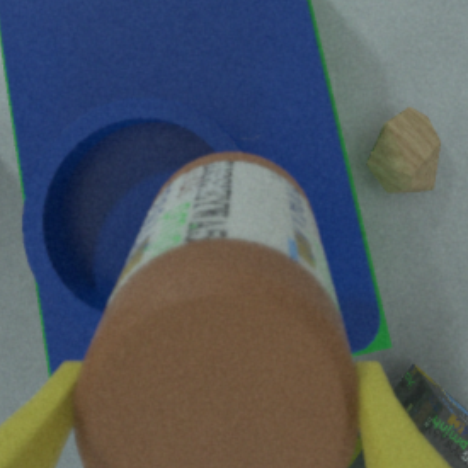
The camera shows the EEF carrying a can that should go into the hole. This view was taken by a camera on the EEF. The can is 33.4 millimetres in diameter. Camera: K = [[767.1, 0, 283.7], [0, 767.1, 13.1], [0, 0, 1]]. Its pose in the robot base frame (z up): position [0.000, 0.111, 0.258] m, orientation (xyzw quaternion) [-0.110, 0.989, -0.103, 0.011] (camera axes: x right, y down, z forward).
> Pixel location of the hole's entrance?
(140, 215)
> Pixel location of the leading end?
(231, 232)
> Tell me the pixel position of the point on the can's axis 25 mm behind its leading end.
(227, 280)
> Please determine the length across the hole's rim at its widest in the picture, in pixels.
203
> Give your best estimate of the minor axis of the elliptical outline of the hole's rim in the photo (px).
192
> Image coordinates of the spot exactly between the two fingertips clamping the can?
(222, 375)
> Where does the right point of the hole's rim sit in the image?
(237, 215)
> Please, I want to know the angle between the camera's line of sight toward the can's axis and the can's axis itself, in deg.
18
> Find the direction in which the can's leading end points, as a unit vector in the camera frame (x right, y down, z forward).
[-0.04, -0.04, 1.00]
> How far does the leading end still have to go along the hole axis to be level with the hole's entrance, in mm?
Hard to tell from nearly end-on: roughly 0 to 14 mm. A look from the side would settle it.
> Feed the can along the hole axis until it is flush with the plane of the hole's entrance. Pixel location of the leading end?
(234, 228)
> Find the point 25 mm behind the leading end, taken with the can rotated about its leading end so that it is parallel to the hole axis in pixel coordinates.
(221, 243)
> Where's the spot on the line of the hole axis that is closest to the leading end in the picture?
(130, 218)
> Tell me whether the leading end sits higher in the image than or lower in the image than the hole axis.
Lower
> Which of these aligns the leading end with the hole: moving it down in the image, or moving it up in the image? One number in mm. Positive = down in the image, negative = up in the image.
-3
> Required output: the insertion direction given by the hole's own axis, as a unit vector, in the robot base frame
[0.00, 0.00, -1.00]
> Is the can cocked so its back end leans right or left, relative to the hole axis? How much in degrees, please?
2° right
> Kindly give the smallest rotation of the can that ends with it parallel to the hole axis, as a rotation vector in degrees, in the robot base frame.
[13, 5, 0]
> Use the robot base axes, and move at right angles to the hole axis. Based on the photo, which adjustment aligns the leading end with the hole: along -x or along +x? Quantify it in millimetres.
21 mm +x
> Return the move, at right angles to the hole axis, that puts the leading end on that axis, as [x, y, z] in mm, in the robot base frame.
[20.5, 1.9, 0.0]
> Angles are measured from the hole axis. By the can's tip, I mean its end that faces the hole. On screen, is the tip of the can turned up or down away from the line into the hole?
up
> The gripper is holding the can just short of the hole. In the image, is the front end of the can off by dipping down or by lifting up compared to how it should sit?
up
